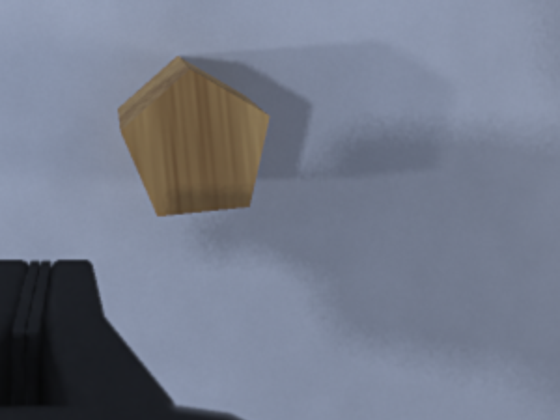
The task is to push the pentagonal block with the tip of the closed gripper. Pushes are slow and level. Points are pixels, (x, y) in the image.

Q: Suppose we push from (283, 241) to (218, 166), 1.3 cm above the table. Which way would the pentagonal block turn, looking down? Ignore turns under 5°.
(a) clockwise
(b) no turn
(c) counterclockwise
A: b
